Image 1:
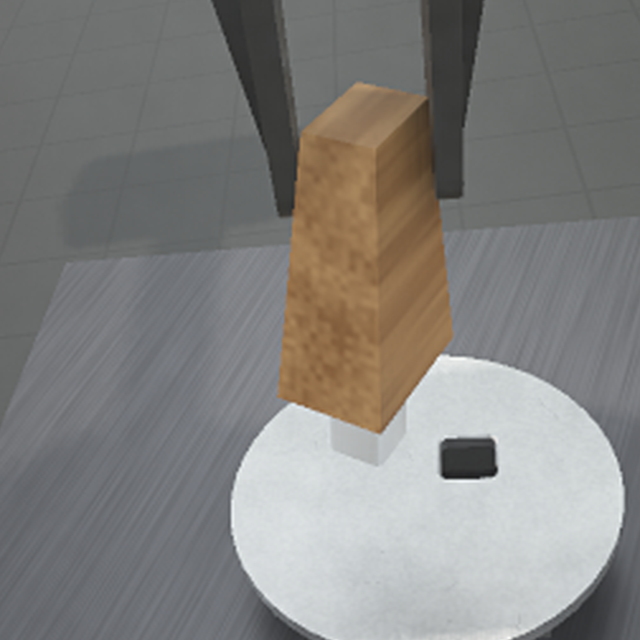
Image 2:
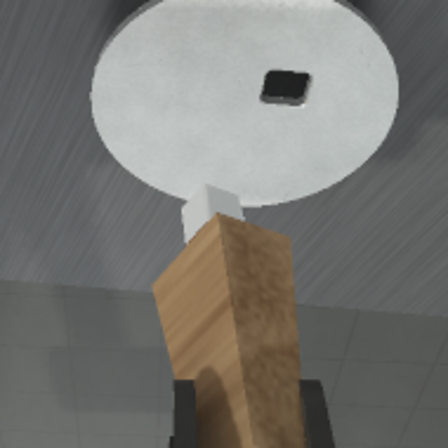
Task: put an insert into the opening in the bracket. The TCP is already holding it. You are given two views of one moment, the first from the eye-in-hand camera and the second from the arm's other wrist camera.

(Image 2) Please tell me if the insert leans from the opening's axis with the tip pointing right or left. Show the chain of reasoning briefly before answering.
Tip at [210, 203]
30 mm back along its center line: [235, 360]
If it were straight, that would be at [212, 364]
The difference has a component of 23.9 px right
At about 6.98 px/mm, that's 23.9 / 6.98 = 3.4 mm
Its rear end leans asin(3.4 / 30) = 7° that way, so its tip points left
=> left

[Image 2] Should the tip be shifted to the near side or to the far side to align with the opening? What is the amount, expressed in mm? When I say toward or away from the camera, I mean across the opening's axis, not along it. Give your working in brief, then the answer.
Image 2: tip at [210, 203], opening at [286, 89]
Image 1: tip at [367, 439], opening at [467, 456]
Let g be the gap along the axis, d the offset away from image 2's camera, and s the offset to the right in image 2
s ≈ -14.4 mm
In image 2 it looks 17.9 mm out along the axis: 0.67 g + 0.74 d + 0.05 s = 17.9
In image 1 it looks 2.9 mm out along the axis: 0.67 g - 0.73 d + 0.13 s = 2.9
Solving: g = 17.4 mm, d = 9.4 mm
=> 9.4 mm to the near side

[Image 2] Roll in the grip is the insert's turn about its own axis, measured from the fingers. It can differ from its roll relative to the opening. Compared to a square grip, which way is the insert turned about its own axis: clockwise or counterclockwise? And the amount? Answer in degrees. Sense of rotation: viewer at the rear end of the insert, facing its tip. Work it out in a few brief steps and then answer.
Across its tip, its midline runs from [190, 196] to [229, 209]
Square in the fingers, that would run from [187, 204] to [233, 201]
So it's rolled about 30° clockwise
=> 30 degrees clockwise

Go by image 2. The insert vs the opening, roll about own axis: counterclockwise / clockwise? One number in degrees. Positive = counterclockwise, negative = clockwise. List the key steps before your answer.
Across its tip, its midline runs from [190, 196] to [229, 209]
Matched to the opening, that would run from [187, 202] to [233, 203]
So it's rolled about 25° clockwise
=> -25
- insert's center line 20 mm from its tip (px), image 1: [367, 317]
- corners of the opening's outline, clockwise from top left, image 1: [439, 437], [495, 434], [497, 476], [439, 478]
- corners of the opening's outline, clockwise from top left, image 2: [267, 70], [313, 74], [304, 108], [259, 103]
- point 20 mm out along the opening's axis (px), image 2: [296, 173]
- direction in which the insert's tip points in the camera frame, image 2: [-0.08, -0.63, 0.78]
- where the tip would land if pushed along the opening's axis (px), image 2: [209, 131]
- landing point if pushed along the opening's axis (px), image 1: [382, 524]
